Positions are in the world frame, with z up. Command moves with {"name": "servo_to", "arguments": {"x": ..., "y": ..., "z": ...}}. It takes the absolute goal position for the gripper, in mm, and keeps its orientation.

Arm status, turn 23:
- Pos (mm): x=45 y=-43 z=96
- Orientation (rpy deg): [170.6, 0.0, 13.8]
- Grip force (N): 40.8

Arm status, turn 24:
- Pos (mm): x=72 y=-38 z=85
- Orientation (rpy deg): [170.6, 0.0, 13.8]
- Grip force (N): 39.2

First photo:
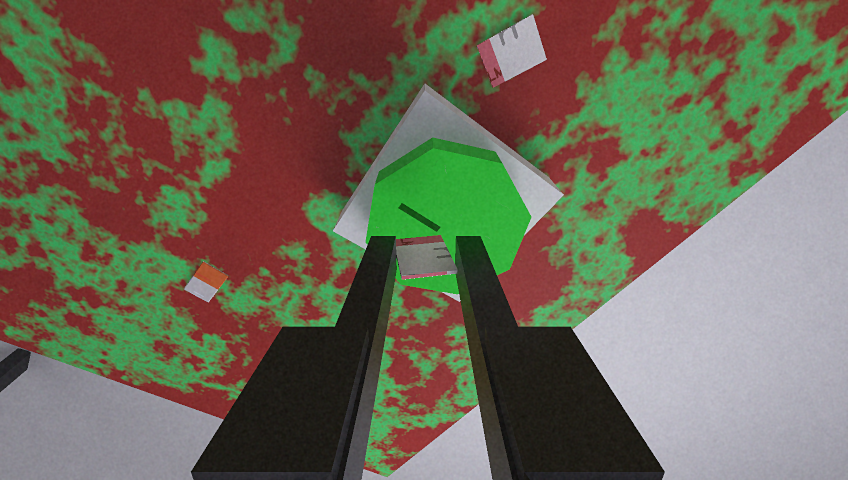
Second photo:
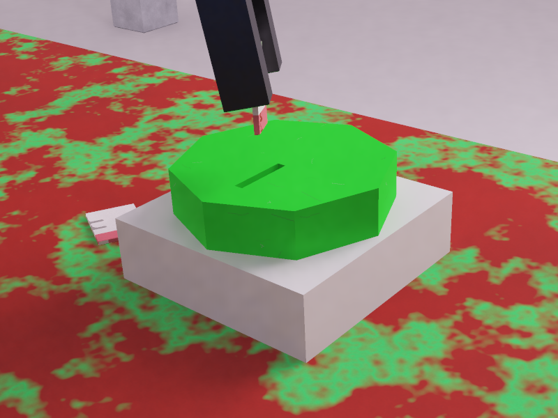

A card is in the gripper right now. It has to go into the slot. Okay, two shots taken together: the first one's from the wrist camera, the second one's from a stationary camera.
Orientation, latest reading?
[170.6, 0.0, 13.8]
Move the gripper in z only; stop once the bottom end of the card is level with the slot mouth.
{"name": "servo_to", "arguments": {"x": 72, "y": -38, "z": 65}}
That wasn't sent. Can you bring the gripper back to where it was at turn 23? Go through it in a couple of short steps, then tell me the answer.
Now at x=72 y=-38 z=85
Move by x=-27 y=-5 z=11
x: 72 - 27 = 45
y: -38 - 5 = -43
z: 85 + 11 = 96
Answer: {"name": "servo_to", "arguments": {"x": 45, "y": -43, "z": 96}}
